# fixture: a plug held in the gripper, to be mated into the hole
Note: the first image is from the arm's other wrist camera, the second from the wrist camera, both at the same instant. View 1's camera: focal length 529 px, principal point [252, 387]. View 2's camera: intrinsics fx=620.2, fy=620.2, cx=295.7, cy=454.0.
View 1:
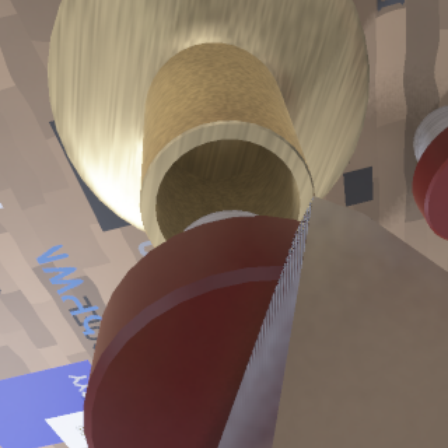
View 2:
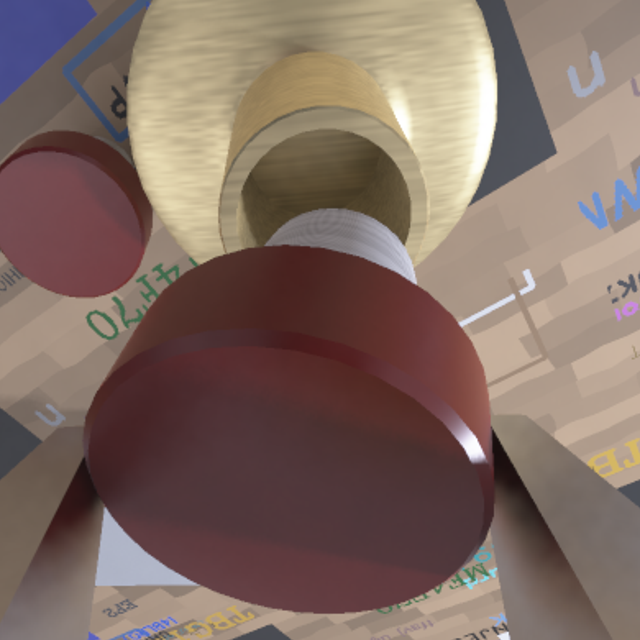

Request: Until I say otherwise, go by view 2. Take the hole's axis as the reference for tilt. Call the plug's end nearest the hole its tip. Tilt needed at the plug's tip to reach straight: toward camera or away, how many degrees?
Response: Away, 2°
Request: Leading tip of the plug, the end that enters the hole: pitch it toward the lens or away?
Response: Away
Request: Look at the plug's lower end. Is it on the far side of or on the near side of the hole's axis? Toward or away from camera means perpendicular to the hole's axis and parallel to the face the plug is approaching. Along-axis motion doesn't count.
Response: Far side
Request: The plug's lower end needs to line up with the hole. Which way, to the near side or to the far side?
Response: Near side
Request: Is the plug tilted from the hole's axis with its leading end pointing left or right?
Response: Right
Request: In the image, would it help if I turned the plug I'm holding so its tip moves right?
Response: No
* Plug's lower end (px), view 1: [231, 274]
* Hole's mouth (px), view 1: [228, 211]
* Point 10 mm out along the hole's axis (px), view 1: [232, 239]
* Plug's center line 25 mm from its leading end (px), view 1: [246, 347]
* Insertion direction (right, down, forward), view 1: [-0.11, -0.75, 0.65]
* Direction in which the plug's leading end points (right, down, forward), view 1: [-0.12, -0.60, 0.79]
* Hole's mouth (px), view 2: [323, 223]
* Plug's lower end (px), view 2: [335, 285]
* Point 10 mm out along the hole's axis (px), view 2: [327, 248]
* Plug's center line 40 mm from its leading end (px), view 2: [286, 480]
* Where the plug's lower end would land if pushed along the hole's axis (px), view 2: [327, 229]
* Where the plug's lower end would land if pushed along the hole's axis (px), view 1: [223, 213]
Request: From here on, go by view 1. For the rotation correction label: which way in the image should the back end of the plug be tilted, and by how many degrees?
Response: Left, 2°
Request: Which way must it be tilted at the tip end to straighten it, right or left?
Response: right
